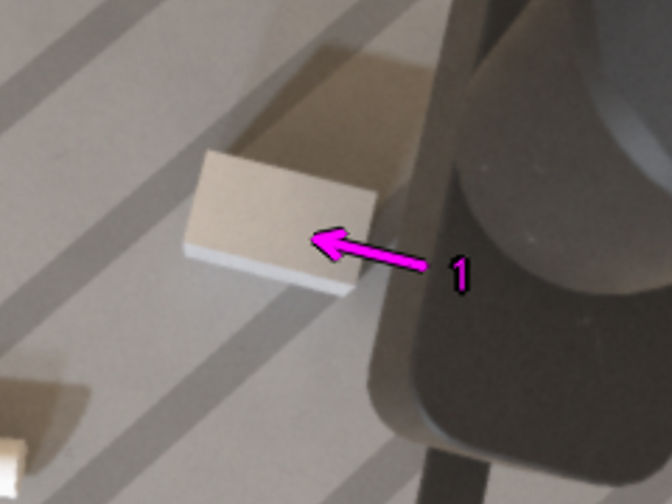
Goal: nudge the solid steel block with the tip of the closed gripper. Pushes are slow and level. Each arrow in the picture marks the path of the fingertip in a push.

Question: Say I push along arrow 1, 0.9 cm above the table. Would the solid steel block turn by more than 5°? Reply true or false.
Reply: false
